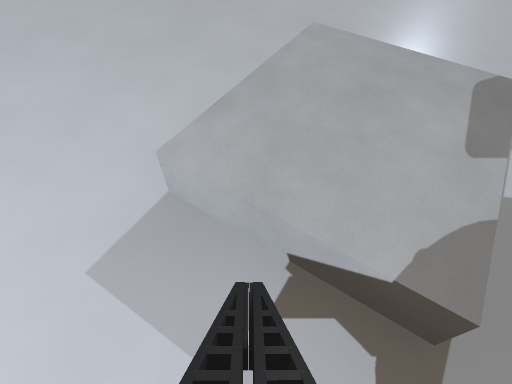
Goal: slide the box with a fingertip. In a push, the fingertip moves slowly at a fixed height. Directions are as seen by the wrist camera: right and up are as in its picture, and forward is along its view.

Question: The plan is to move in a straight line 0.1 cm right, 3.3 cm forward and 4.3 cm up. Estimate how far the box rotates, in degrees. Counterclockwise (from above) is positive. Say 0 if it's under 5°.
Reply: -8

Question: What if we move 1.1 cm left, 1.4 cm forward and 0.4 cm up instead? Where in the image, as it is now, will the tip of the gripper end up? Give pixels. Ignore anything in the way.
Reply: [223, 268]

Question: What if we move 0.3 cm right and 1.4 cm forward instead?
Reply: [257, 280]
